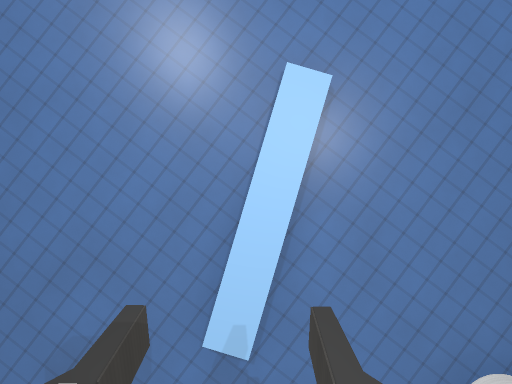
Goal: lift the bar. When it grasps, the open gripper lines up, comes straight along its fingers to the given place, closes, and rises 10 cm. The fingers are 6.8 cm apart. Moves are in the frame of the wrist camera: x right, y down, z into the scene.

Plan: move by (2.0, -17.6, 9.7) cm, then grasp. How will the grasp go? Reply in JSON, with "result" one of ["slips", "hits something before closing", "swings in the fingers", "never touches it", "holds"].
{"result": "never touches it"}

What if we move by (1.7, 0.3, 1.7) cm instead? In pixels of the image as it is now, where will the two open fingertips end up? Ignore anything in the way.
(196, 314) and (337, 315)

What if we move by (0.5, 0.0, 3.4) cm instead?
(182, 295) and (307, 296)
